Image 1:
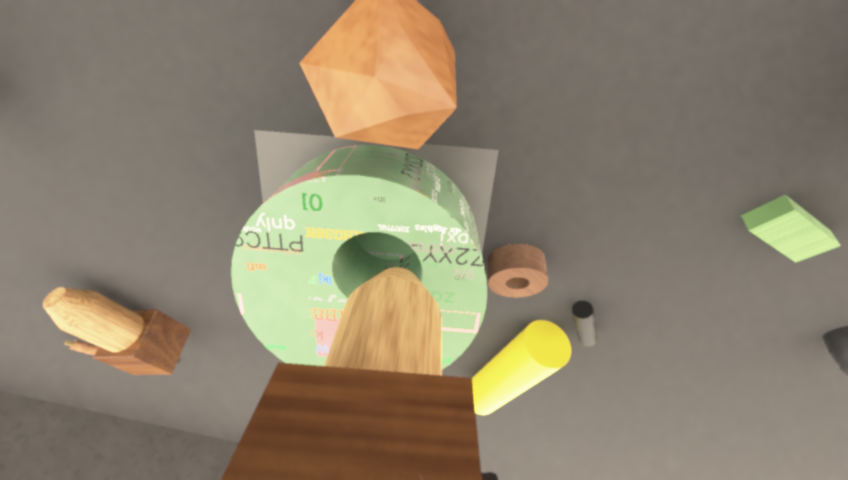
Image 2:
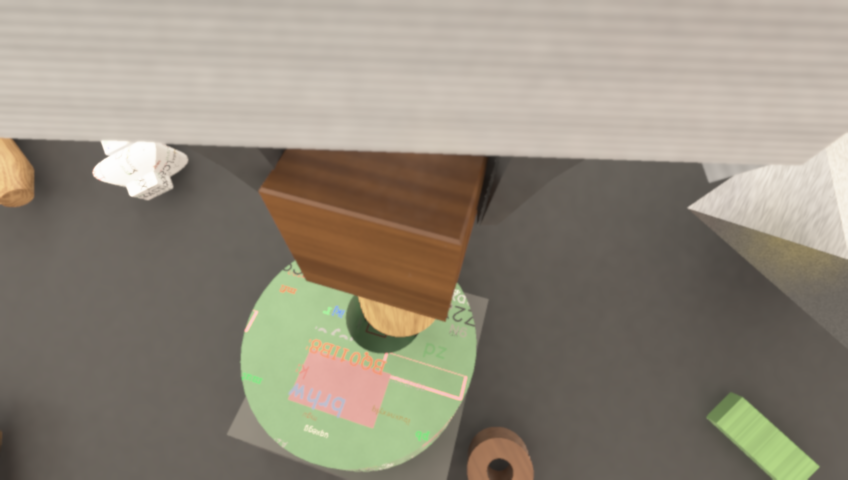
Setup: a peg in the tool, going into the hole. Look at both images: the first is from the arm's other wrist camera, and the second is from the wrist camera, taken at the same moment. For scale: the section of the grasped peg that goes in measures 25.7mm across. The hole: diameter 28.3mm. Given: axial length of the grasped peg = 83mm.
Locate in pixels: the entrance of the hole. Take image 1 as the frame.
[377, 272]

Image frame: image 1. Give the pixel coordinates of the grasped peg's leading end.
[397, 286]

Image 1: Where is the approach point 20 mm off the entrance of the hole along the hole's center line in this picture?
[366, 312]

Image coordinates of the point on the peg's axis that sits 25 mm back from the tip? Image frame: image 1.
[388, 344]

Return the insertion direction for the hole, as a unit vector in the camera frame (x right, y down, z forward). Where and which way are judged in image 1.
[0.04, -0.46, 0.89]

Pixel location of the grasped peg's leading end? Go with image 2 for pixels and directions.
[402, 314]

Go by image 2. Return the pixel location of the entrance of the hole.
[384, 314]

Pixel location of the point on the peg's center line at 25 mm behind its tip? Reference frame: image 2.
[400, 283]

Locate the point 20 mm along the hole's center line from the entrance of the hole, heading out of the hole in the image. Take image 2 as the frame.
[381, 292]

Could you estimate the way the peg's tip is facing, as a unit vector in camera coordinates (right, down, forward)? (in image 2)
[-0.02, 0.51, 0.86]

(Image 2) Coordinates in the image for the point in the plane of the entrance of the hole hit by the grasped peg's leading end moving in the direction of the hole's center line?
[403, 320]

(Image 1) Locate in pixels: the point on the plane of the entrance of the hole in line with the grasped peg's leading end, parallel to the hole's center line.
[399, 274]

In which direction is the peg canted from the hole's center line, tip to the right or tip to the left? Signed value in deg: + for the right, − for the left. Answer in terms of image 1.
0

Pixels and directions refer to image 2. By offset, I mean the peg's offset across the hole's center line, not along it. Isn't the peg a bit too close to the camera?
Yes

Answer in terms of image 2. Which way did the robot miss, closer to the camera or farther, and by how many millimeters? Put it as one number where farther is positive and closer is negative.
-3.1 mm
